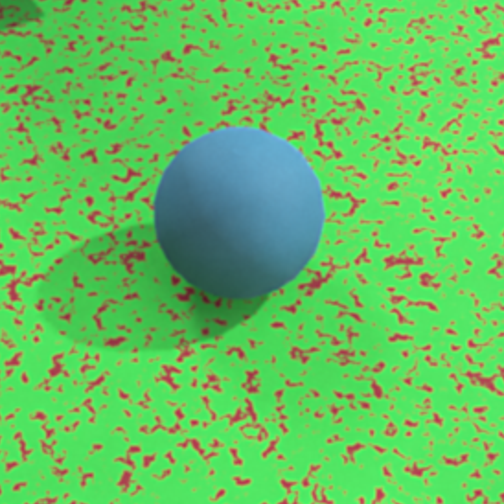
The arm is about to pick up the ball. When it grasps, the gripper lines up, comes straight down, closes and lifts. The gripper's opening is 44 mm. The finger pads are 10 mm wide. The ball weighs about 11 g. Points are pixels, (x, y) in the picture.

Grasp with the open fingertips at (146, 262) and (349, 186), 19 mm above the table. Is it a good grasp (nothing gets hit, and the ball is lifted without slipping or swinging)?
Yes.
